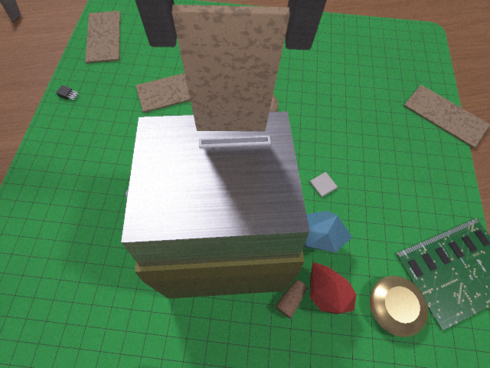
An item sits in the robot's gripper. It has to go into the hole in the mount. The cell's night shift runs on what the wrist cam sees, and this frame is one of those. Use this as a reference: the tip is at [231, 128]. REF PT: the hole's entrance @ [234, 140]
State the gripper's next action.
Tilt the item's tail end 14 degrees away from the camera, pivoting on its tip. Twist it 3 degrees counterclockwise, as seen from its tail end. Shift the item 1.8 mm right and 1.4 mm toward the camera. Then guide it straight in.
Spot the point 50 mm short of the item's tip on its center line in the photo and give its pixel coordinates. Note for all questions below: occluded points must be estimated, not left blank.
[231, 69]
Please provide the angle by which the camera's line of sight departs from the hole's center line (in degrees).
40 degrees
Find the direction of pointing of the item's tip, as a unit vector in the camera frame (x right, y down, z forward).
[-0.04, 0.31, 0.95]
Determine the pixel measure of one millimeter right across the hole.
1.8
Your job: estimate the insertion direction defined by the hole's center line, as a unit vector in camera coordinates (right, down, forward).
[-0.01, 0.54, 0.84]
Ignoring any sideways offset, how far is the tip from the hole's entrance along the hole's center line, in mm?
8.2 mm
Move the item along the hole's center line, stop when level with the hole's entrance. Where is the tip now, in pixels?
[231, 138]
